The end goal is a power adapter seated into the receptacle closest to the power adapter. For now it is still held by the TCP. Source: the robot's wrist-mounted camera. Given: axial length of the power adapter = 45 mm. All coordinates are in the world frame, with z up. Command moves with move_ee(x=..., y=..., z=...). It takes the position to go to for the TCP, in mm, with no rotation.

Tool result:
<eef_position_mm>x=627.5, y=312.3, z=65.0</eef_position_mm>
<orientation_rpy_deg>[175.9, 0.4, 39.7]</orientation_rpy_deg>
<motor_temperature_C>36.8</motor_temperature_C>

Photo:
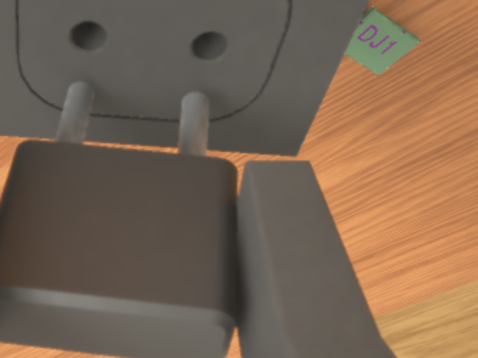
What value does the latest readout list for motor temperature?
36.8 C
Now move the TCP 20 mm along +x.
move_ee(x=647.5, y=312.3, z=65.0)
